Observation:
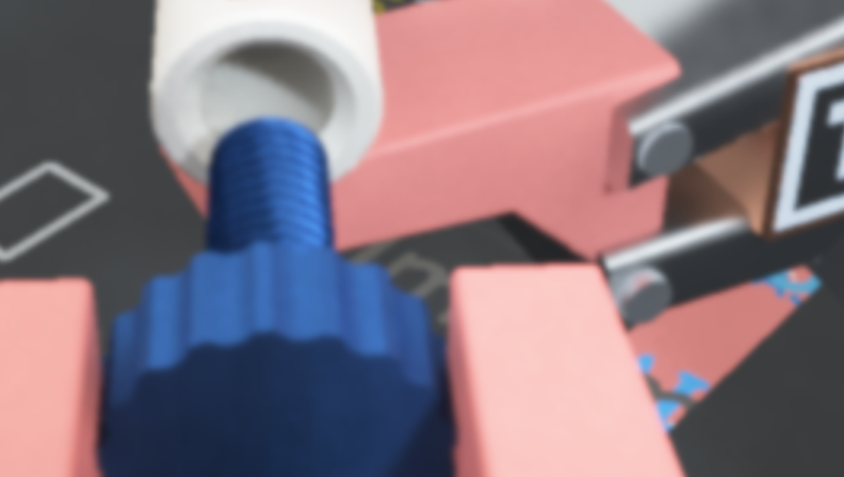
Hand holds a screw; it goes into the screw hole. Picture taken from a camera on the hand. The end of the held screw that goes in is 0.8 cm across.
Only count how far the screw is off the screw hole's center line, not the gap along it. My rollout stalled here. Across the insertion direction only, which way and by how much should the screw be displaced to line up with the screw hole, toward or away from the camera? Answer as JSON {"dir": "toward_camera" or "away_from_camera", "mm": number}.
{"dir": "toward_camera", "mm": 0.6}
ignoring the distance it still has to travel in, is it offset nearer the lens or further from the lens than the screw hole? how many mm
further from the lens, 0.6 mm
